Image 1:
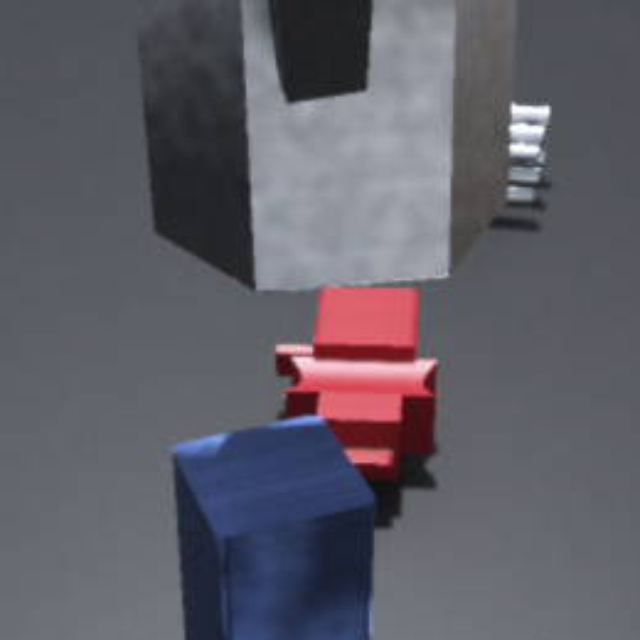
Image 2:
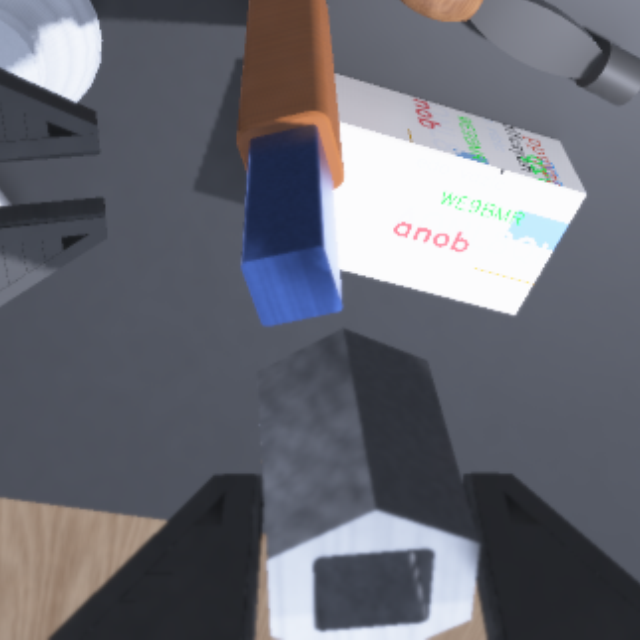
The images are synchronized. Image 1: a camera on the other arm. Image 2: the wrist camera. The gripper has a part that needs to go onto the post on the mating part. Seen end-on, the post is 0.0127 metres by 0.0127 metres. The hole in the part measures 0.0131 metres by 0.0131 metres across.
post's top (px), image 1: (271, 473)
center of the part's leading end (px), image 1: (331, 220)
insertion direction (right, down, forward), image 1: [0.05, 0.79, 0.61]
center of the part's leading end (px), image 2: (342, 400)
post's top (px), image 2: (292, 287)
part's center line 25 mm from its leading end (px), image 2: (367, 560)
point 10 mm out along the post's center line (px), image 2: (293, 332)
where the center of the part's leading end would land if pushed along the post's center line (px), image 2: (336, 314)
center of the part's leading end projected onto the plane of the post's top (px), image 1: (329, 421)

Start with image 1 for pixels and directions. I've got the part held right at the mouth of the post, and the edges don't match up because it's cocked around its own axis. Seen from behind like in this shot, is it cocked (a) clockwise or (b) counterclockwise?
a

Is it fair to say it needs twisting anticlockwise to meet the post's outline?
Yes

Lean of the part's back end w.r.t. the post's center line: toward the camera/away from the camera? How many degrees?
away, 4°

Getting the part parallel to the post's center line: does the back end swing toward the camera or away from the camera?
toward

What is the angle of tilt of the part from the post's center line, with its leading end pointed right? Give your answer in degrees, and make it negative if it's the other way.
1

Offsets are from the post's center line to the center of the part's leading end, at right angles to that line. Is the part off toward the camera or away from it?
away

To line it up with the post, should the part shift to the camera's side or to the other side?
the camera's side
